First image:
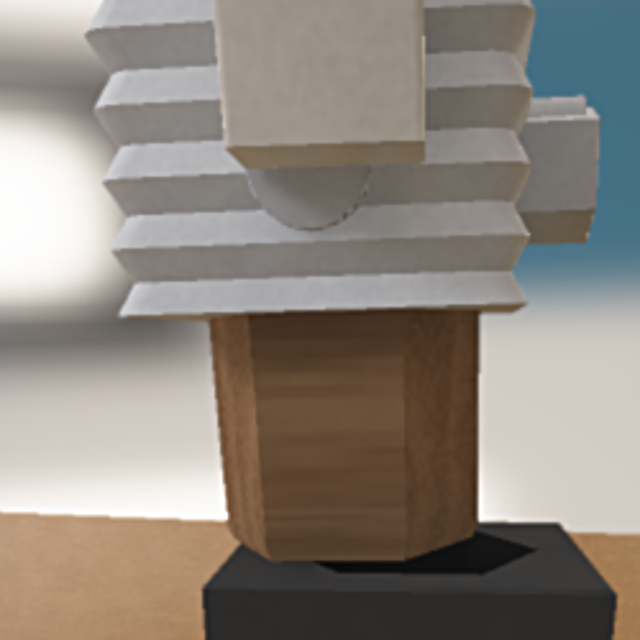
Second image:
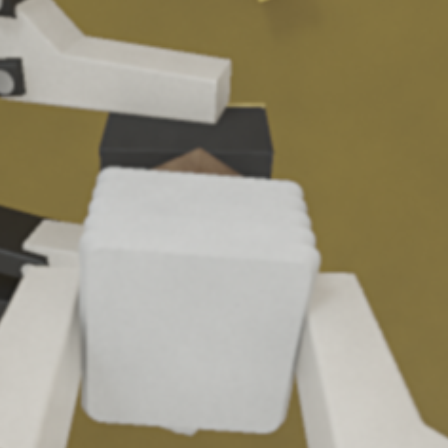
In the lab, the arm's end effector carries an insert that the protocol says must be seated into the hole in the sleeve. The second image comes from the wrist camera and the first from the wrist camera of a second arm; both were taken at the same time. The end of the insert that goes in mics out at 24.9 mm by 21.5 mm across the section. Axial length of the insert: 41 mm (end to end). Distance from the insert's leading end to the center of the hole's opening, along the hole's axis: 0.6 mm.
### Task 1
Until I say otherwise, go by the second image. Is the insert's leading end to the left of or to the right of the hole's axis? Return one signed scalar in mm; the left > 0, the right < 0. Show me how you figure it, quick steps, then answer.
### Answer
Tip at [193, 209], hole at [184, 234]
Gap along the axis ≈ 0.6 mm
Pushed straight in, it lands at [193, 208]
Its miss has a component of 8.2 px to the right
Scale that way ≈ 5.34 px/mm
Offset = 8.2 / 5.34 = 1.5 mm
Final answer: -1.5

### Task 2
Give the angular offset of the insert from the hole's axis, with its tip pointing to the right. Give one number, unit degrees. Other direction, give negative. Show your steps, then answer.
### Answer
Tip at [193, 209]
30 mm back along its center line: [191, 302]
If it were straight, that would be at [191, 308]
The difference has a component of 0.1 px to the left
At about 6.71 px/mm, that's 0.1 / 6.71 = 0.0 mm
Its back end leans asin(0.0 / 30) = 0° that way
Final answer: 0

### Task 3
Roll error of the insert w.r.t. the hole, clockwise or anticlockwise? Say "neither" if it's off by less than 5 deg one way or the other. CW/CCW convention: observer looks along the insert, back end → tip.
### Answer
neither

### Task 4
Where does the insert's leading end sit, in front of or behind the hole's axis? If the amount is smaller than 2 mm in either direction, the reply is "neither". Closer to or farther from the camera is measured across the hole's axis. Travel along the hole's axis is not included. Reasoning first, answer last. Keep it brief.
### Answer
The second image: tip at [193, 209], hole at [184, 234]
The first image: tip at [351, 537], hole at [409, 547]
Let g be the gap along the axis, d the offset away from the second image's camera, and s the offset to the right in the second image
s ≈ 1.5 mm
In the second image it looks -4.6 mm out along the axis: 0.52 g + 0.86 d - 0.01 s = -4.6
In the first image it looks 0.9 mm out along the axis: 0.98 g + 0.21 s = 0.9
Solving: g = 0.6 mm, d = -5.7 mm
Final answer: In front

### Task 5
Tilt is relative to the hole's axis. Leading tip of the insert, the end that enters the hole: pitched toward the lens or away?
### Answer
Away

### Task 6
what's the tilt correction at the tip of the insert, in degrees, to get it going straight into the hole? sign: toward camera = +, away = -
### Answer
+2°
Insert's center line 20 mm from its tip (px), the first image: [342, 319]
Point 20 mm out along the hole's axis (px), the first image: [413, 326]
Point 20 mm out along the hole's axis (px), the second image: [182, 297]
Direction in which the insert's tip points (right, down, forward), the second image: [0.02, -0.58, 0.81]
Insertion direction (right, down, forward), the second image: [0.02, -0.61, 0.79]
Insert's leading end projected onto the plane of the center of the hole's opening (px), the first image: [351, 543]
